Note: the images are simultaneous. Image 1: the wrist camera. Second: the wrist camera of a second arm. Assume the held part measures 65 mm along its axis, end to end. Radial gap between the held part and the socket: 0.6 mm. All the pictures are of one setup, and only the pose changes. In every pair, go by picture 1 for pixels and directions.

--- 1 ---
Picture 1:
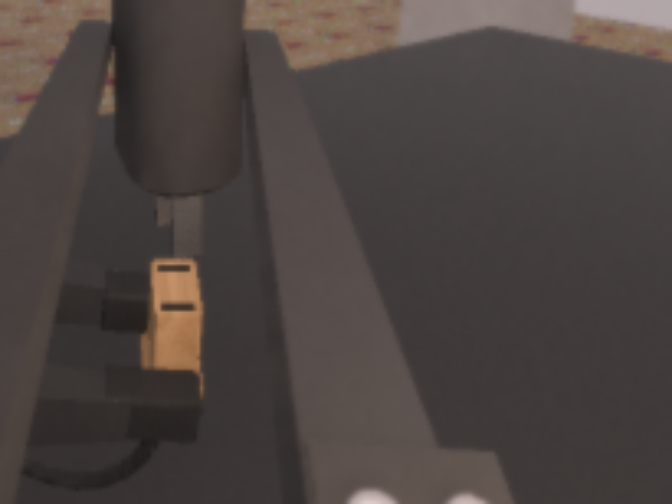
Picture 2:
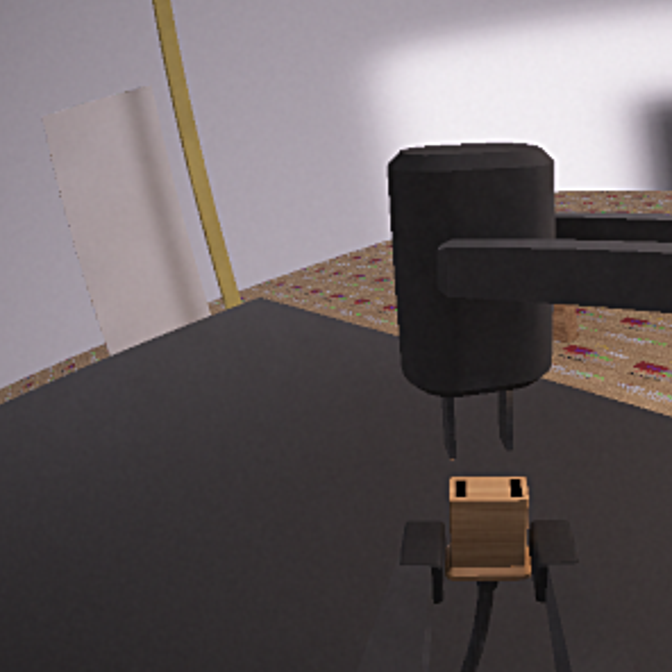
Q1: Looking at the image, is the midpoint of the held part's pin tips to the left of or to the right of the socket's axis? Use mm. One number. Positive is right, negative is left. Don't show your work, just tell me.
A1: -0.3
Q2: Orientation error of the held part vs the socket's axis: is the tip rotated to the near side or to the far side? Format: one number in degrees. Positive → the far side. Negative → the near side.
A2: -1
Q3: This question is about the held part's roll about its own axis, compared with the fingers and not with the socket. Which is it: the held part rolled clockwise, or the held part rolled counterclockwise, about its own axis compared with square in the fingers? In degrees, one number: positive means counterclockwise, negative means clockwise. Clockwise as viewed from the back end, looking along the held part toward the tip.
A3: 18
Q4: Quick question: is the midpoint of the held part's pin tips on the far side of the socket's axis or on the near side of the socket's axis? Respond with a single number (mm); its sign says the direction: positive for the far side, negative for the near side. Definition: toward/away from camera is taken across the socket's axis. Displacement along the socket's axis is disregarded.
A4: 2.3
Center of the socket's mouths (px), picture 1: (176, 286)
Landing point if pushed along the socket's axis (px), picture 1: (175, 279)
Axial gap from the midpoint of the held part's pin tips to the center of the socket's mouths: 10.6 mm

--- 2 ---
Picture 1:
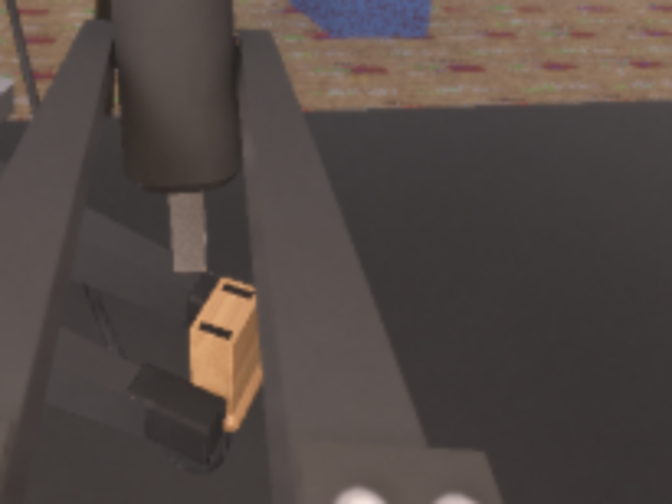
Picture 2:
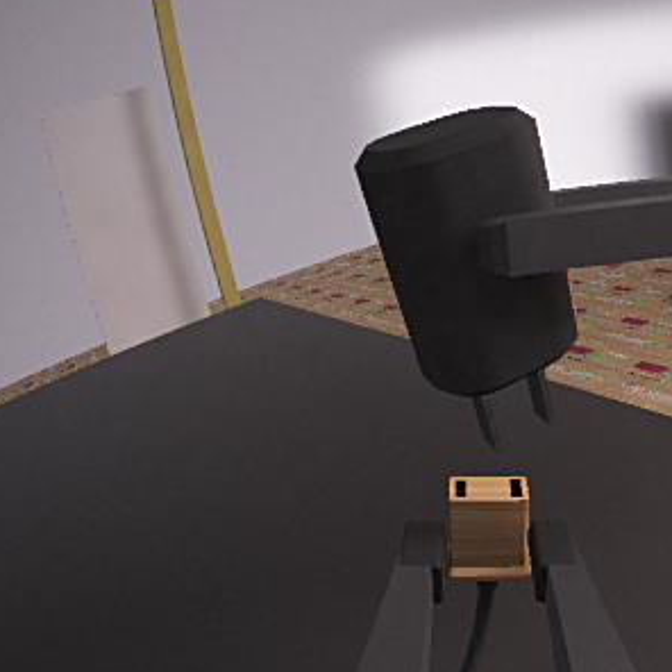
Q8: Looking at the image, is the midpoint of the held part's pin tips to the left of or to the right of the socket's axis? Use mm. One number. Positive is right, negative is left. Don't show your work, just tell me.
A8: -7.5
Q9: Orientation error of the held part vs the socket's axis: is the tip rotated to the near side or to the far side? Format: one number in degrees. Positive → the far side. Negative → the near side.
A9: -16
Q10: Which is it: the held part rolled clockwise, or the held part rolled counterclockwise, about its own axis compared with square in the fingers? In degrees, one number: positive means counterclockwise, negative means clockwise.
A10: -2
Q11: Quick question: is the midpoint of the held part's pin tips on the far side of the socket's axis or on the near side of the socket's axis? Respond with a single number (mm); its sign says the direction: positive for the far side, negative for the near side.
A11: -3.5
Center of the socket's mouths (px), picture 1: (227, 310)
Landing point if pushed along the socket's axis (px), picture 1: (192, 322)
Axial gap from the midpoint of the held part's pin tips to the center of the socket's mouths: 17.3 mm

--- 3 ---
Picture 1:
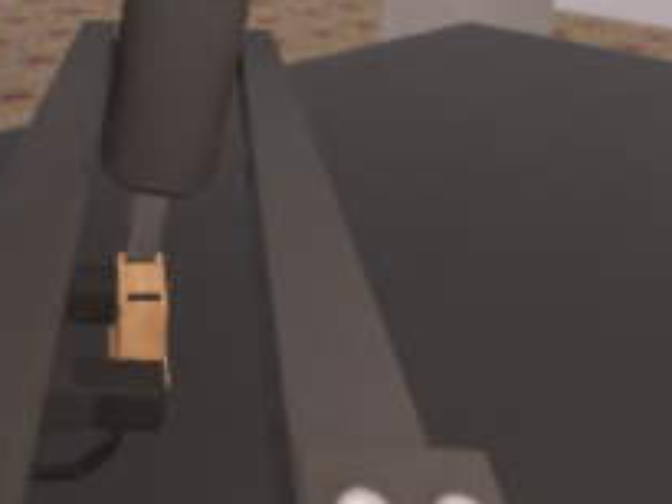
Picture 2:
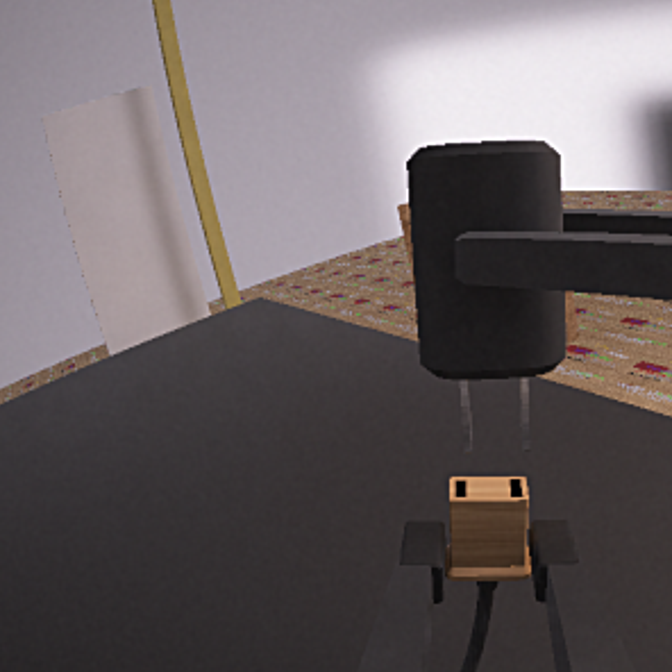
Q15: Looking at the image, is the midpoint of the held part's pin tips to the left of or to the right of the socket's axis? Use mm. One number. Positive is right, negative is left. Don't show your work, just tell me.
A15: -0.8
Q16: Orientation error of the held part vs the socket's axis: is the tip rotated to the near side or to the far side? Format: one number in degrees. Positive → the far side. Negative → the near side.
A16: -3
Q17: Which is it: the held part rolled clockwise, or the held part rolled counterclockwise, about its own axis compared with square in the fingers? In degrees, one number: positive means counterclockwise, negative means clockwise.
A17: 5
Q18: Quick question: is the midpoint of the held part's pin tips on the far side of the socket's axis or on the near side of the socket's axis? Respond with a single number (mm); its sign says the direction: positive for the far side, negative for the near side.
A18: -1.9
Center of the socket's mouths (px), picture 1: (141, 278)
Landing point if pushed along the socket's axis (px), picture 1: (137, 283)
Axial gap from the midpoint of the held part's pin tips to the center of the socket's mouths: 11.1 mm

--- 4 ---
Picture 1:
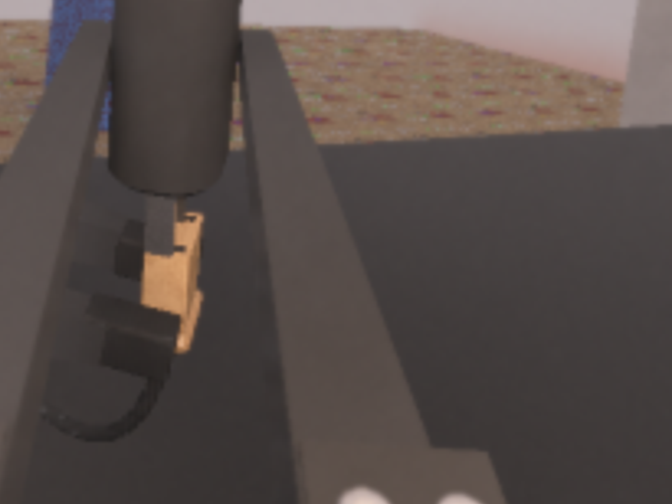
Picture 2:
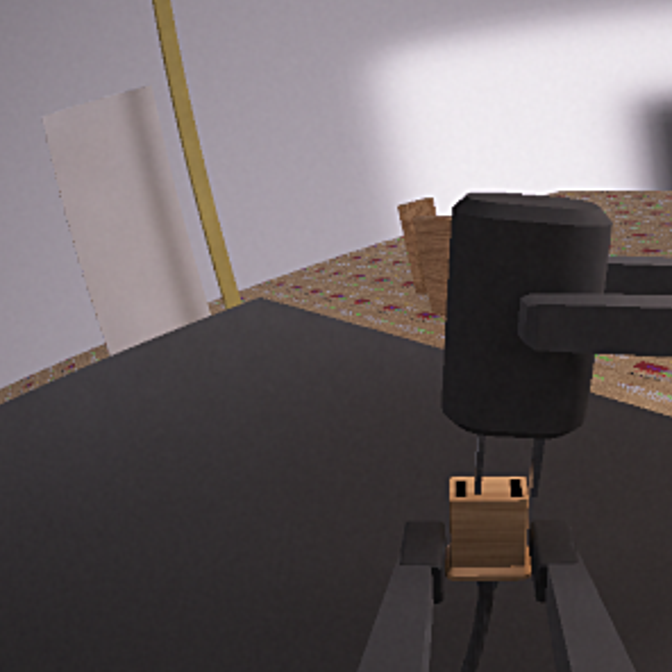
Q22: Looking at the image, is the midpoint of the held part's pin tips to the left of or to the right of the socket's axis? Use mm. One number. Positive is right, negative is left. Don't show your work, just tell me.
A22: -2.0
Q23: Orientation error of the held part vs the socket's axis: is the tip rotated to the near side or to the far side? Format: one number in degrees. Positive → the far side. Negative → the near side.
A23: 4
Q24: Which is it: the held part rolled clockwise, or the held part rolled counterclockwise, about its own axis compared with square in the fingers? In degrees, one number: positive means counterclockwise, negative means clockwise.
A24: -10
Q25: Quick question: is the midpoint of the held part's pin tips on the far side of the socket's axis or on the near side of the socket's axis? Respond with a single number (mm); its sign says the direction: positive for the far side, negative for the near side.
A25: -3.5
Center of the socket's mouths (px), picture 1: (174, 231)
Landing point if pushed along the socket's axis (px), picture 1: (164, 239)
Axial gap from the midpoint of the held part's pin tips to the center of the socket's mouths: 0.6 mm

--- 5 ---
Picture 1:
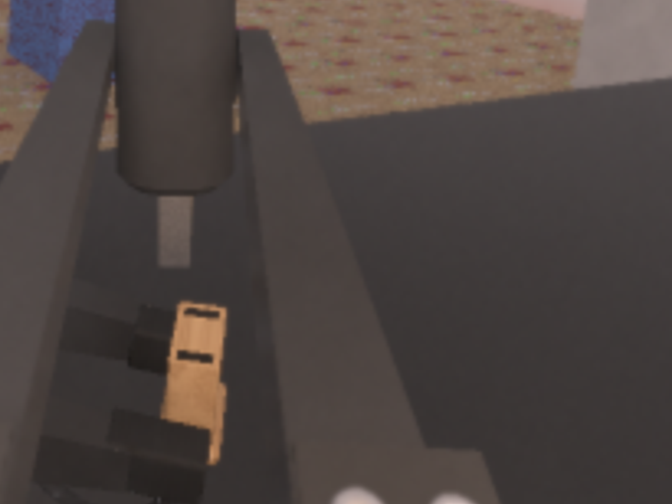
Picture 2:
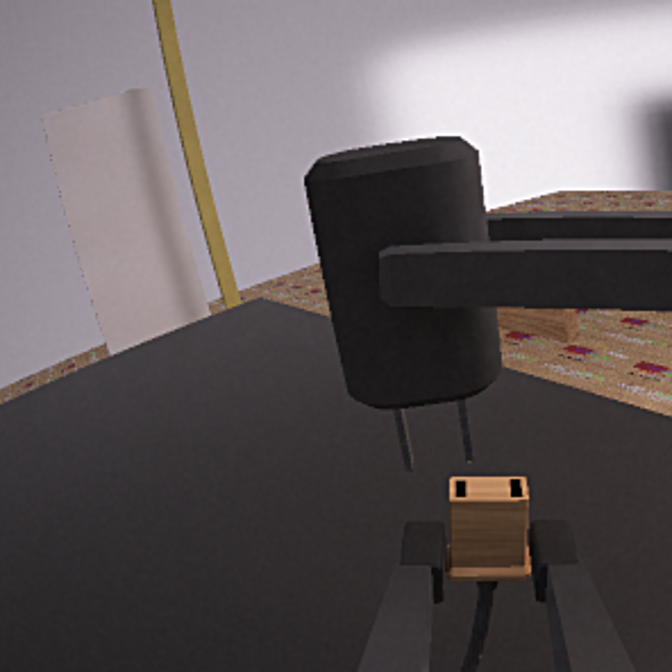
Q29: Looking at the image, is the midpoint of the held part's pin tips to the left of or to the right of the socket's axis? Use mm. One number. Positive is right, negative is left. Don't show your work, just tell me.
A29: -5.9
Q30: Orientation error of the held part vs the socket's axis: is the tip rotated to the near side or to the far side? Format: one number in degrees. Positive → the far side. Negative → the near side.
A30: -7
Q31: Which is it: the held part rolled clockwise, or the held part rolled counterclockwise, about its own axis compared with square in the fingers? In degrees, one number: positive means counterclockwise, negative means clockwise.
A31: -2
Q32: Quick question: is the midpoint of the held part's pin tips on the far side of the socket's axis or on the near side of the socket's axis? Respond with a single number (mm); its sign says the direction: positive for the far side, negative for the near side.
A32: 11.2
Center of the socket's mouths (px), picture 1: (198, 334)
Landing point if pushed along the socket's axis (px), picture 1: (173, 295)
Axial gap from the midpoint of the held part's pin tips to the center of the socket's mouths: 11.6 mm

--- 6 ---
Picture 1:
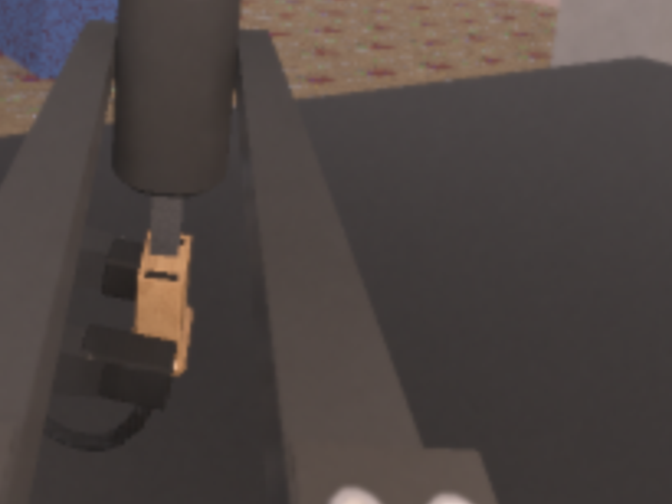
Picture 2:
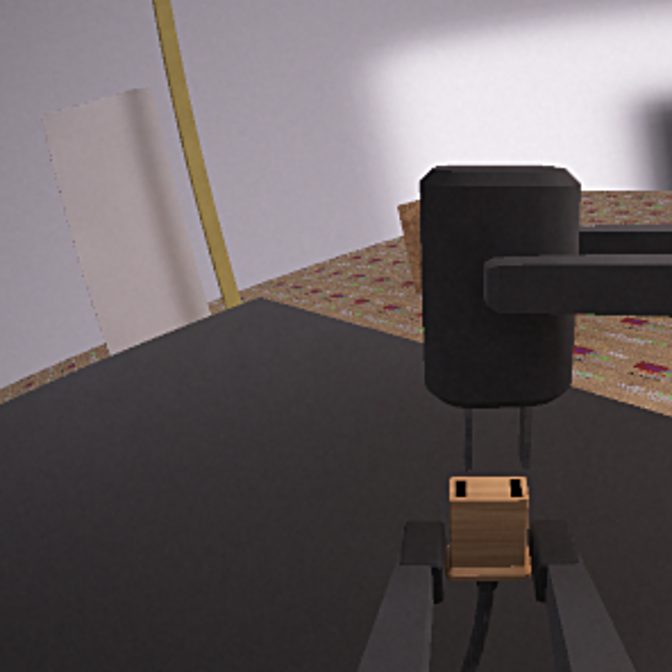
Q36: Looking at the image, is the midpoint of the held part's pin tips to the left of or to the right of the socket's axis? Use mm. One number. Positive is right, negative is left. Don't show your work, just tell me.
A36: -0.3
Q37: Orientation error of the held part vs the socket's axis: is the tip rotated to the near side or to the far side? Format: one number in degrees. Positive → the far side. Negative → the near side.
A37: 0
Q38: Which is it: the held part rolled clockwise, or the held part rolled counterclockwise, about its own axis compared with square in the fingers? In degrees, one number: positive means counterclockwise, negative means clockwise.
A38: 0
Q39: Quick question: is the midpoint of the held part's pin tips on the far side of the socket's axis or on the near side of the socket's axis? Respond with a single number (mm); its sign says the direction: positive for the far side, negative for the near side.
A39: -1.6
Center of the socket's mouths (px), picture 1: (165, 257)
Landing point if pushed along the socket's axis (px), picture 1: (163, 262)
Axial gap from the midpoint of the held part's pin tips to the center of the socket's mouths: 6.5 mm
